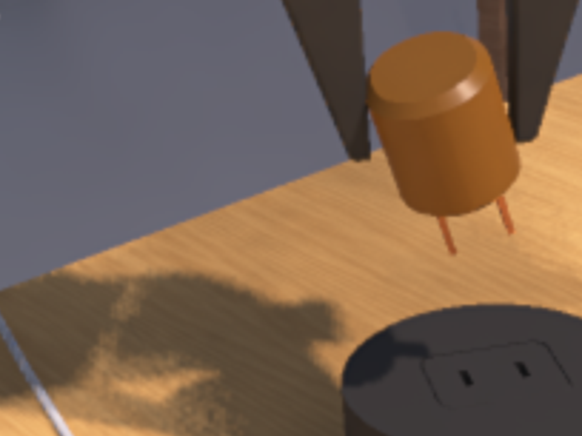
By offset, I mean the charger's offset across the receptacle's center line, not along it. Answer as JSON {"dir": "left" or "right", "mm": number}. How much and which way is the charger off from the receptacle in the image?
{"dir": "left", "mm": 2.2}
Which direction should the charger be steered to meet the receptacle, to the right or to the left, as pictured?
It should be steered to the right.
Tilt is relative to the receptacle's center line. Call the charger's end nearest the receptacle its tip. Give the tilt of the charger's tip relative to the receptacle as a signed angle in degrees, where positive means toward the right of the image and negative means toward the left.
+13°
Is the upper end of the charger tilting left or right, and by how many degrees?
Left, 13 degrees
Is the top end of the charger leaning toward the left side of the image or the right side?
Left side
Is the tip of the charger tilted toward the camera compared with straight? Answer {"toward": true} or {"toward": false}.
{"toward": false}
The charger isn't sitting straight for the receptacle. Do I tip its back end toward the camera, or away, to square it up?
Away
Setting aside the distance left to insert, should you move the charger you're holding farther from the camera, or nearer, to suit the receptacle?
Farther
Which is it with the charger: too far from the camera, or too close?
Too close to the camera, 2.6 mm.
